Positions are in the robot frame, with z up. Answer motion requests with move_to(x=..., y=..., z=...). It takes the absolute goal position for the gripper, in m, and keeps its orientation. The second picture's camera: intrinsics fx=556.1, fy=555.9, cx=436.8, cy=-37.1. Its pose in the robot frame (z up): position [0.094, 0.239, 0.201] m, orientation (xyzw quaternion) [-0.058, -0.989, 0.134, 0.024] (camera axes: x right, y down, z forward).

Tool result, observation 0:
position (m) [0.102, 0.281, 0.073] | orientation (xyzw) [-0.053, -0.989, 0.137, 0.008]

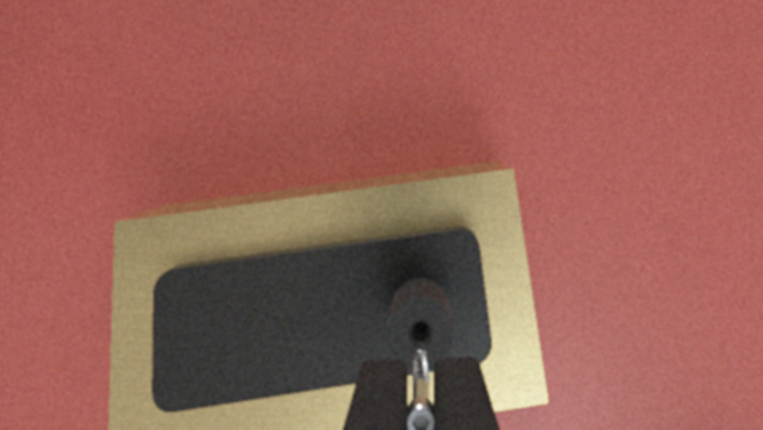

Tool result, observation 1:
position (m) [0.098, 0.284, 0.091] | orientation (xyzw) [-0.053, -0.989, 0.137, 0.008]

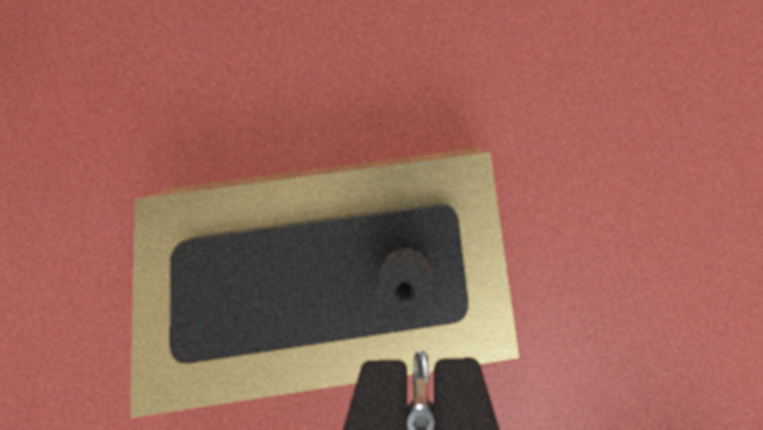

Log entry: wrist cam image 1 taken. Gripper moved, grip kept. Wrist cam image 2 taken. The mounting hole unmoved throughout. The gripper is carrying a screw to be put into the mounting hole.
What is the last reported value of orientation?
[-0.053, -0.989, 0.137, 0.008]
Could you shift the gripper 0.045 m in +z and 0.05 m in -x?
move_to(x=0.048, y=0.284, z=0.136)
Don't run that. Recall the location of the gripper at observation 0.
[0.102, 0.281, 0.073]
